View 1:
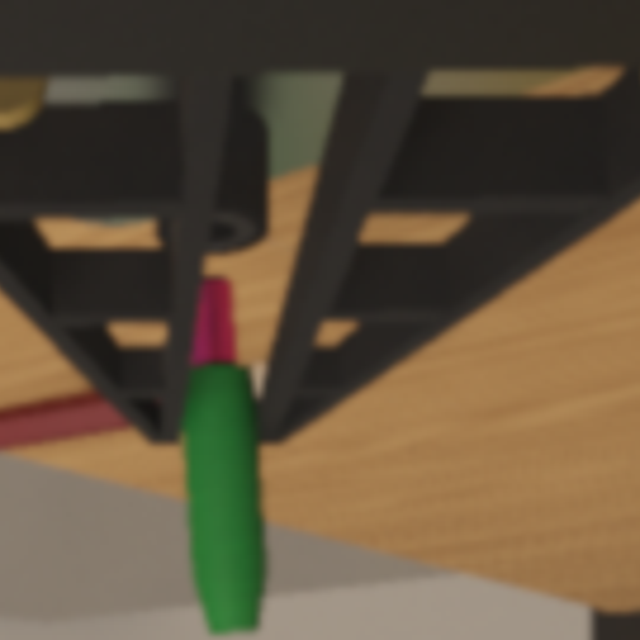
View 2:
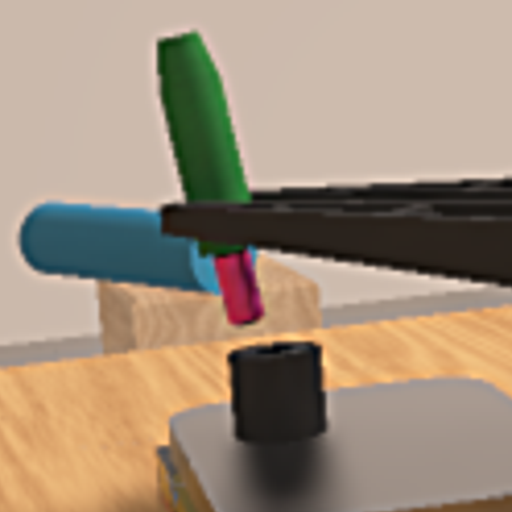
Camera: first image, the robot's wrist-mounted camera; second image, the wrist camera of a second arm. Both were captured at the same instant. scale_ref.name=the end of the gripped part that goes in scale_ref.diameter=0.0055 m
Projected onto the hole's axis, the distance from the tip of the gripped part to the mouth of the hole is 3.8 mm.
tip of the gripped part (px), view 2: (247, 323)
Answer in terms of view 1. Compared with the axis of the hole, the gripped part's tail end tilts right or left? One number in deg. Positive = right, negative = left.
3
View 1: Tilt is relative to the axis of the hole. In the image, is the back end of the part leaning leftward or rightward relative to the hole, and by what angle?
Rightward, 3°
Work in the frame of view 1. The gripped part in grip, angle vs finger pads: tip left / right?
left
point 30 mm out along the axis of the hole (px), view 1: (215, 487)
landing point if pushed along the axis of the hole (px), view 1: (208, 247)
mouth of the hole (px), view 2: (274, 350)
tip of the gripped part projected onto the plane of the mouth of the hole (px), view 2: (250, 349)
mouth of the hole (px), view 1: (212, 232)
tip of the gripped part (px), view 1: (209, 278)
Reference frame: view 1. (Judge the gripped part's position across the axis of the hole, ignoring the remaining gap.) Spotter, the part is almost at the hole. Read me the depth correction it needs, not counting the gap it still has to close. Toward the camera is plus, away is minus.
+4.0 mm
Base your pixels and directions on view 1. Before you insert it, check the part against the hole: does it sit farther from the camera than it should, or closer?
Farther
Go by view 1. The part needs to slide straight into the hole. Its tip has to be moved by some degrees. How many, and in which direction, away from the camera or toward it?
8 degrees, away from the camera.
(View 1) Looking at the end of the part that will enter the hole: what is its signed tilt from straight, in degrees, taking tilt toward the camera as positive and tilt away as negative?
8°
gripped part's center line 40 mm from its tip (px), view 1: (232, 616)
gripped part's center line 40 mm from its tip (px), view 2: (180, 48)
